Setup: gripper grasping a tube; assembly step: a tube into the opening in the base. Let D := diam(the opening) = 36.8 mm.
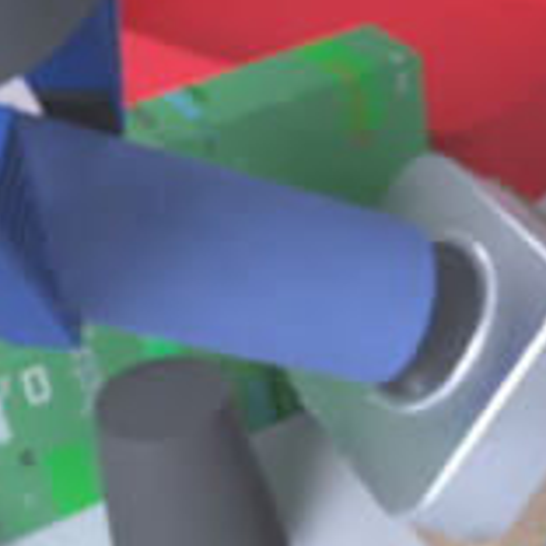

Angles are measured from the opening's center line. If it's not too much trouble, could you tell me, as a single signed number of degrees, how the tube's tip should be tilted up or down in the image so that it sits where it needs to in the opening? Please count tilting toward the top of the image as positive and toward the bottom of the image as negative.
-10°

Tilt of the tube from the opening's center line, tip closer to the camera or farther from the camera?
closer

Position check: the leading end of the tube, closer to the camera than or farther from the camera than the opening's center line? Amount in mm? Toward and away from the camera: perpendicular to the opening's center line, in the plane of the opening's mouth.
farther, 0.1 mm

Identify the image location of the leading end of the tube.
(385, 301)

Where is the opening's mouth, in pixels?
(419, 318)

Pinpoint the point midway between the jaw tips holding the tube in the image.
(69, 232)

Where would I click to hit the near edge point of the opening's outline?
(467, 341)

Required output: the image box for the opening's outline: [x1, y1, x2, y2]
[362, 241, 479, 397]

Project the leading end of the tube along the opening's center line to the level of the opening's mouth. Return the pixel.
(419, 318)

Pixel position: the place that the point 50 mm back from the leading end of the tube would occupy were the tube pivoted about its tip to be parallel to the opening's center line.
(204, 212)
